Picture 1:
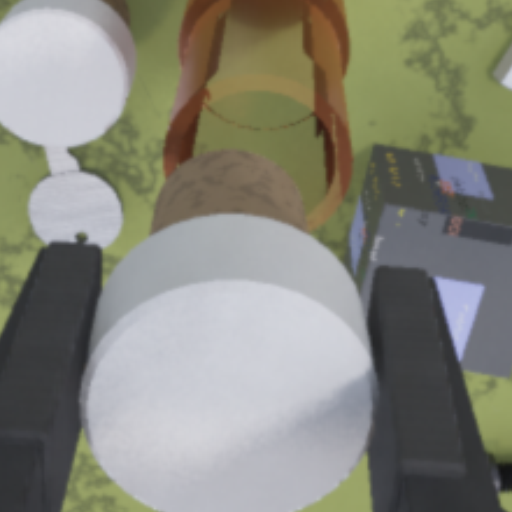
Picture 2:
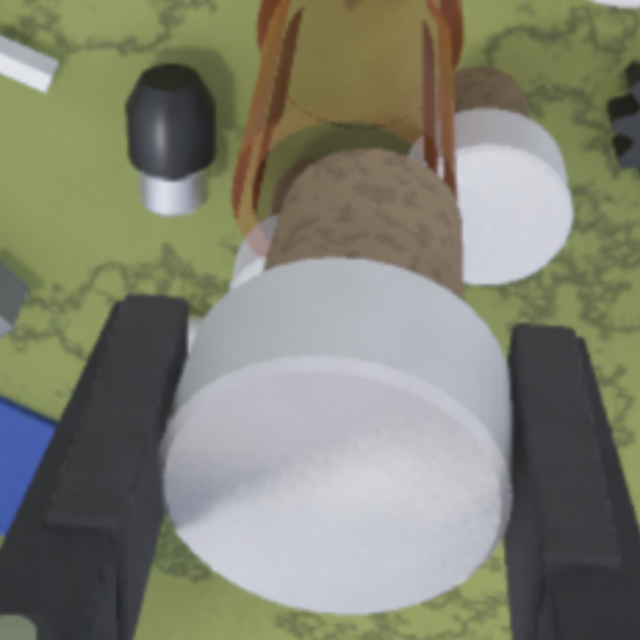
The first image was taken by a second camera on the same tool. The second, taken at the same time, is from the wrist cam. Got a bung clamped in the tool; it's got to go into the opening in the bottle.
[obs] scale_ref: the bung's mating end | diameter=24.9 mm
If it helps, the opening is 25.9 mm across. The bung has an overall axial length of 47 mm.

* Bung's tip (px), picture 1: (229, 217)
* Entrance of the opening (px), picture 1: (257, 162)
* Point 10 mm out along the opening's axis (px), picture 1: (255, 191)
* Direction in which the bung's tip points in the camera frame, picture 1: [-0.03, -0.38, 0.92]
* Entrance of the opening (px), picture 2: (344, 202)
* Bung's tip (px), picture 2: (371, 226)
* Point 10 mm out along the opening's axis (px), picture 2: (340, 243)
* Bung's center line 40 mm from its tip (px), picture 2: (338, 450)
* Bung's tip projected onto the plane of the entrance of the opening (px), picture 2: (374, 178)
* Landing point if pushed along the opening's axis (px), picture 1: (232, 183)
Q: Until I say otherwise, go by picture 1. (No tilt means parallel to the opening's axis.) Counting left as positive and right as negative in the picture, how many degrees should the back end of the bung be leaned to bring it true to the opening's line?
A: 3°
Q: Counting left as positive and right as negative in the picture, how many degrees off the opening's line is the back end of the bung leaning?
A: -3°
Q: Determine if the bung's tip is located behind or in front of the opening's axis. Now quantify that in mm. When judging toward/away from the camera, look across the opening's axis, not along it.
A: Behind, 4.2 mm
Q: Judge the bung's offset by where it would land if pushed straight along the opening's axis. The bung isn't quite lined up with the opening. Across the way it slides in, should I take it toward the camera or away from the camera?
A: toward
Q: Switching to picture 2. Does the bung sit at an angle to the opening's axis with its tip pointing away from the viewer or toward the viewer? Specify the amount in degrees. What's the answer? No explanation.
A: Toward, 1°
